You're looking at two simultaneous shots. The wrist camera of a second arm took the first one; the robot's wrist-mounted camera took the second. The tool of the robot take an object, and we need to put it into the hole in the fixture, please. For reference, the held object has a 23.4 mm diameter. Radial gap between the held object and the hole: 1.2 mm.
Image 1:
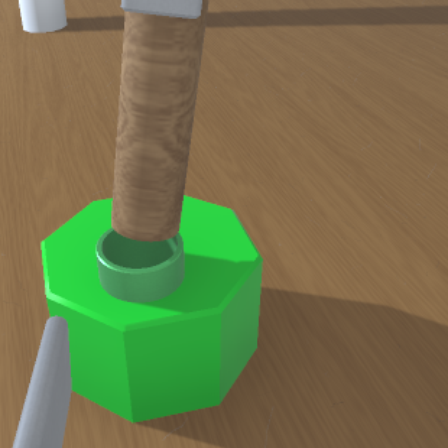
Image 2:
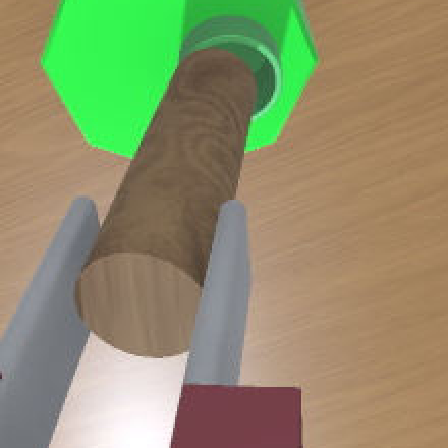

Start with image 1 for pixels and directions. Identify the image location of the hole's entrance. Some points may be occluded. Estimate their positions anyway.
(139, 244)
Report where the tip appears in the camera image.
(145, 224)
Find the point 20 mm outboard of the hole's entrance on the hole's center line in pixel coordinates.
(135, 194)
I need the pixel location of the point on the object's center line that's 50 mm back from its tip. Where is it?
(159, 78)
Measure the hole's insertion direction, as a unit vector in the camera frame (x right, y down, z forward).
[0.06, 0.82, 0.56]
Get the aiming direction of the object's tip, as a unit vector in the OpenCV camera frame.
[-0.09, 0.89, 0.46]
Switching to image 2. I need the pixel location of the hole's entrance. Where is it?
(230, 82)
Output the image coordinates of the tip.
(214, 88)
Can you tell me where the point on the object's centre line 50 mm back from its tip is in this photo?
(181, 184)
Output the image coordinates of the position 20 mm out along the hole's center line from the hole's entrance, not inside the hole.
(232, 122)
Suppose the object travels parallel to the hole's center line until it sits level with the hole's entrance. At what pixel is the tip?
(213, 78)
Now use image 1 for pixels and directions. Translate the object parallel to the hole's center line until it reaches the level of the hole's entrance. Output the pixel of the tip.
(146, 236)
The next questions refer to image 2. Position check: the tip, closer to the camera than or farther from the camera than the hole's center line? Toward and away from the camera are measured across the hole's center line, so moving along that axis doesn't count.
closer
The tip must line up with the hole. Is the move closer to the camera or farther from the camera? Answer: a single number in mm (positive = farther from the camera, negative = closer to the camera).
1.6
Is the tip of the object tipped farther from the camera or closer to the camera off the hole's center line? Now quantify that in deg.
farther, 7°
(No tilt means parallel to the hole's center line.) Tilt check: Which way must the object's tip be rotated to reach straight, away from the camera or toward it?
The tip must be rotated 7° toward the camera.
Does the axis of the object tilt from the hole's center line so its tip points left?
no
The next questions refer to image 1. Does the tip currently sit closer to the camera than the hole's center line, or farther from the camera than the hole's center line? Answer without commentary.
farther
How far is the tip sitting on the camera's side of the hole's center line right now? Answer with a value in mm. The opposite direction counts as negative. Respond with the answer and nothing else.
-4.1
